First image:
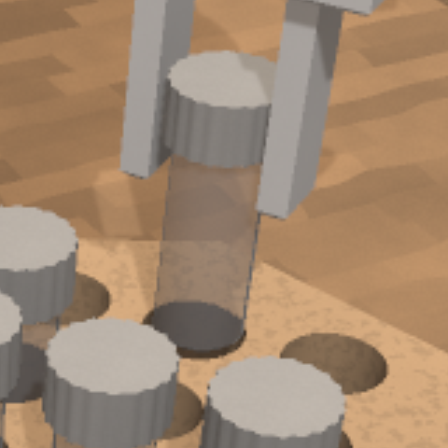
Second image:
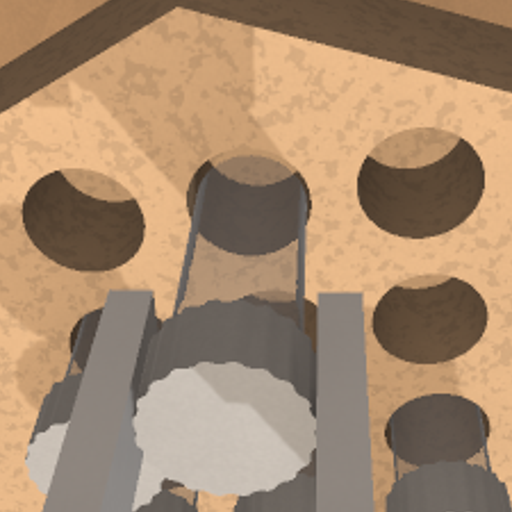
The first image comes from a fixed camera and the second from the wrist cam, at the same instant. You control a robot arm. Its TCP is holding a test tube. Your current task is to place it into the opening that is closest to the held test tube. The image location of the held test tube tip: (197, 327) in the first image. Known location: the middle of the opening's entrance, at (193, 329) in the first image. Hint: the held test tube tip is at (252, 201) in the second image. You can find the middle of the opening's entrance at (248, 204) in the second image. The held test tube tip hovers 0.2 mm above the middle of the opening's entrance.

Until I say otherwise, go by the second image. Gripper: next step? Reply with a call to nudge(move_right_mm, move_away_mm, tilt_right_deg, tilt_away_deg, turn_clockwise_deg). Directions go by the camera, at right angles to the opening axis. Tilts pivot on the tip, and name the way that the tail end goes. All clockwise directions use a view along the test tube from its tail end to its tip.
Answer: nudge(-0.5, 0.8, 0, 0, 0)

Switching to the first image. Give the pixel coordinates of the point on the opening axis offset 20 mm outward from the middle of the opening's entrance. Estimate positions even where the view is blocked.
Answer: (204, 248)

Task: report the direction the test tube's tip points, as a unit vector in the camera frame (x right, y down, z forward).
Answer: [0.01, 0.76, 0.65]

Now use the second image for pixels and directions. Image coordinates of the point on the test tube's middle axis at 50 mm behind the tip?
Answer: (230, 392)

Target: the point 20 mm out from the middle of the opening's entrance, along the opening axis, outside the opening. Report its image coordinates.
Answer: (241, 269)

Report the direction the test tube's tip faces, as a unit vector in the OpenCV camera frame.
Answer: [0.03, -0.61, 0.79]

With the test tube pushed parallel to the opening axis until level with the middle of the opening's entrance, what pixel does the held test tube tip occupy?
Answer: (252, 200)

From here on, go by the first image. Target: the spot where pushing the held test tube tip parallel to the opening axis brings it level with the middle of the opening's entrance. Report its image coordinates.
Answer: (197, 328)
